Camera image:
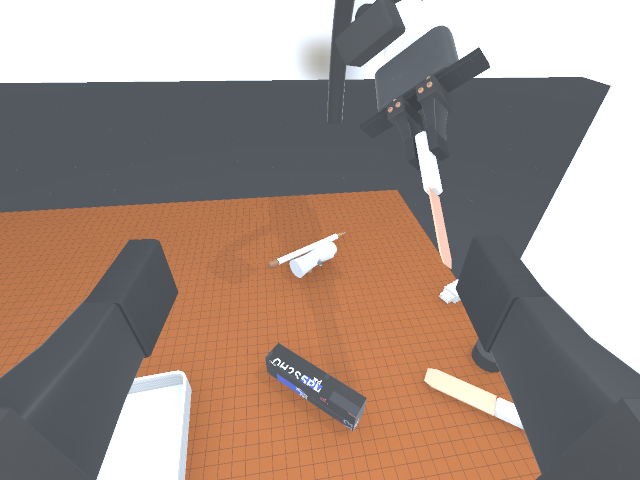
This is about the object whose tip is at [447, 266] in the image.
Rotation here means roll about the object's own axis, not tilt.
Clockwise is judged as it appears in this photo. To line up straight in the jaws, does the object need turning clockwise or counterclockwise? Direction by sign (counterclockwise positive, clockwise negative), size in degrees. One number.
5.6
